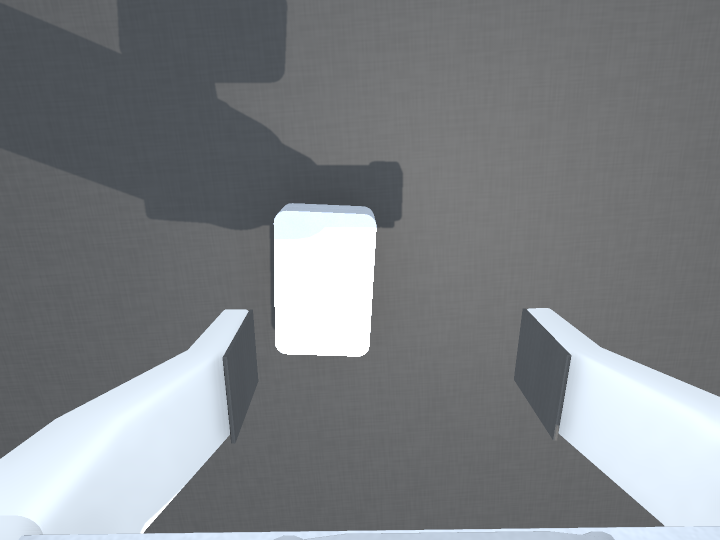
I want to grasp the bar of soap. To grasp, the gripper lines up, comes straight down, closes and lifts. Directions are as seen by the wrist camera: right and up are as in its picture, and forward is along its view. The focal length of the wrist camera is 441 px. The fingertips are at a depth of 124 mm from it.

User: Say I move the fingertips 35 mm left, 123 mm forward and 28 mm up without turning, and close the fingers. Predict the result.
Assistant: It's held firmly, and lifts cleanly.

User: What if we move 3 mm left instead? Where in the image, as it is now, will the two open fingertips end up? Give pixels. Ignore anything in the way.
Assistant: (246, 346) and (508, 344)

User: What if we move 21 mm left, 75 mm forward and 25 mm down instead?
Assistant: (247, 372) and (411, 371)
